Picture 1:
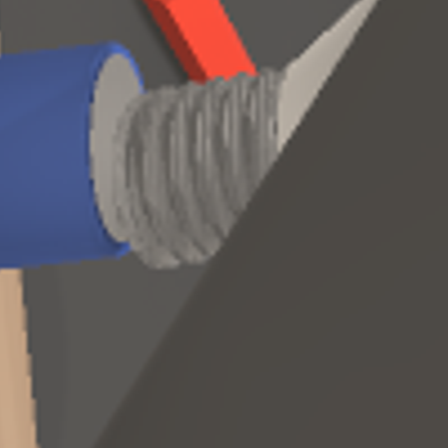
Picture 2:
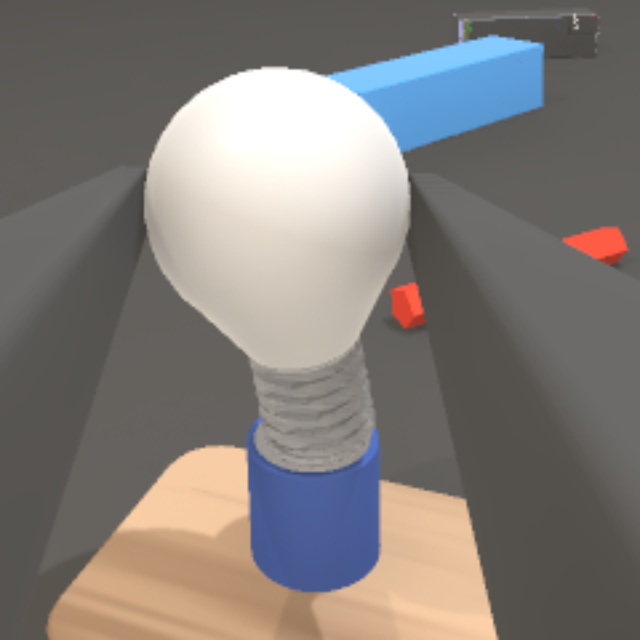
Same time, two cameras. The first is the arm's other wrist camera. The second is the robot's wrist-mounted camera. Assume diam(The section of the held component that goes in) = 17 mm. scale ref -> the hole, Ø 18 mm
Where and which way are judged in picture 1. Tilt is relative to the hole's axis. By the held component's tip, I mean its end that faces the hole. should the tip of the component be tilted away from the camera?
no
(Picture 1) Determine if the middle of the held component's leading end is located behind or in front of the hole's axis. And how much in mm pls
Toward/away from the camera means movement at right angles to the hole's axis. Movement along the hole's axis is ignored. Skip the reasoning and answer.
2.9 mm in front
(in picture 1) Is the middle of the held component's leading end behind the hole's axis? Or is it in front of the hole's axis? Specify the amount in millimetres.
2.9 mm in front
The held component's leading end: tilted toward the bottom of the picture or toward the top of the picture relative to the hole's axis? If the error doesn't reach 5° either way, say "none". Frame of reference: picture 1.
none
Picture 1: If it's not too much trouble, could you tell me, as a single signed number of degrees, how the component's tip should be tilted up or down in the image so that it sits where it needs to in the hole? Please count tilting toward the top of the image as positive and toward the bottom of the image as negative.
+4°
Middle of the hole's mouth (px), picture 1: x=121, y=146
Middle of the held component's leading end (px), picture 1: x=149, y=179
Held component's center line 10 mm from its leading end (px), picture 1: x=244, y=162
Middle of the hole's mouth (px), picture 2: x=312, y=436
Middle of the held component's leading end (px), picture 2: x=320, y=430
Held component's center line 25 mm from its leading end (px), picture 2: x=292, y=285
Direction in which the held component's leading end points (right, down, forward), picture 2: [0.17, 0.94, 0.30]
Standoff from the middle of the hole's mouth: 3.7 mm
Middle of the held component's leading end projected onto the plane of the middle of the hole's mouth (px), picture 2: x=320, y=452
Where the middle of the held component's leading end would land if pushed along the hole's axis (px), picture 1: x=113, y=183
